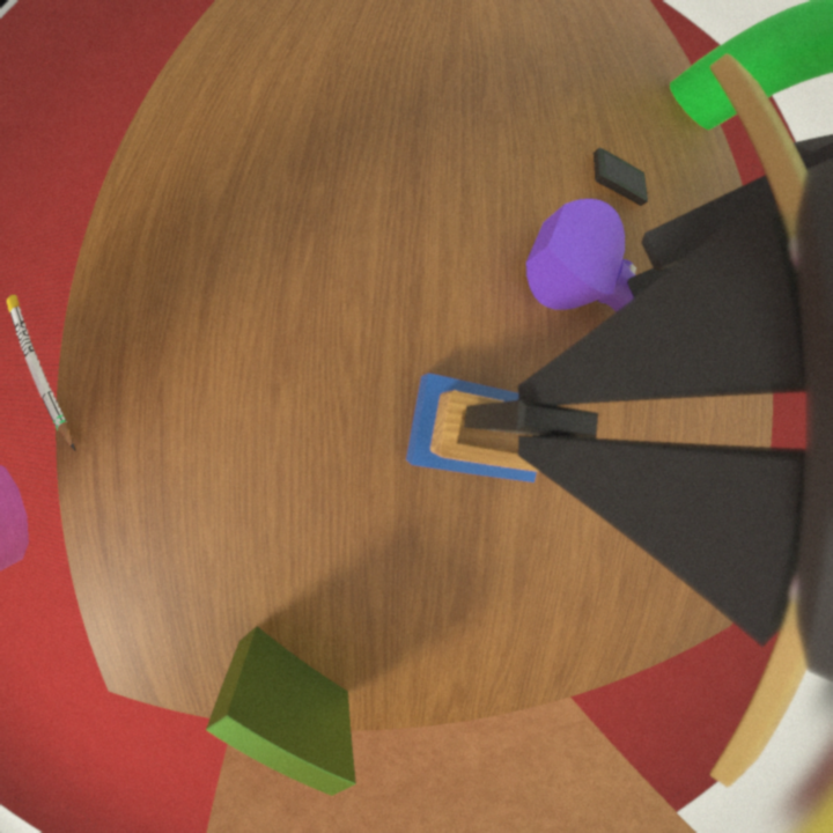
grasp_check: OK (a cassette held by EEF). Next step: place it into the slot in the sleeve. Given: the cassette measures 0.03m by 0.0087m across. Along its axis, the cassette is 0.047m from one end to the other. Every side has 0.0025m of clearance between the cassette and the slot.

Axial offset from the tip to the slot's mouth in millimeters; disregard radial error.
4 mm
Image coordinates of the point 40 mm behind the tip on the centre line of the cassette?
[551, 420]
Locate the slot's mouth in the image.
[499, 433]
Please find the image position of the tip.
[497, 420]
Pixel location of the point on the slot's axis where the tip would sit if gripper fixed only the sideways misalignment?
[503, 434]
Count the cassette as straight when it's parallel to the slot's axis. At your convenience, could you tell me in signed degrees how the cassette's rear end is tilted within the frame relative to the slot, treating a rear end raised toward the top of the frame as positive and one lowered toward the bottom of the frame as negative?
+2°
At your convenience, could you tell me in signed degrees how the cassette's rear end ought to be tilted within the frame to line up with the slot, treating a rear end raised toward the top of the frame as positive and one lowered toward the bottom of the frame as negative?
-2°
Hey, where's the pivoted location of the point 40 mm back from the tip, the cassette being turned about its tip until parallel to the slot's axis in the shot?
[548, 425]
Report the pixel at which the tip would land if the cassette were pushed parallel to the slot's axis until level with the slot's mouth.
[494, 420]
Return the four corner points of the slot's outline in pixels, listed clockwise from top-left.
[464, 409], [537, 424], [531, 455], [458, 442]
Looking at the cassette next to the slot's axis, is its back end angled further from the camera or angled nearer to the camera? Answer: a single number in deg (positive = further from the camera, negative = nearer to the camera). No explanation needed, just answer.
+2
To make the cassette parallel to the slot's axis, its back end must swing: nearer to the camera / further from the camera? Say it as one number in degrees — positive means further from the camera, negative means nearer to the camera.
-2
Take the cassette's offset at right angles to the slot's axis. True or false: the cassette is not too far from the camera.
True
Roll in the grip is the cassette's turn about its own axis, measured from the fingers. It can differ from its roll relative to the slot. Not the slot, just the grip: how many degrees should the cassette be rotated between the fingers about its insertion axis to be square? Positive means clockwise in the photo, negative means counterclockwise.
-6°
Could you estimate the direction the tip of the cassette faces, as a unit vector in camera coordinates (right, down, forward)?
[-0.24, 0.00, 0.97]
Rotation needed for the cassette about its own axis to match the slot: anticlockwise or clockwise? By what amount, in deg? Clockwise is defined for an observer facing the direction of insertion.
clockwise, 4 degrees
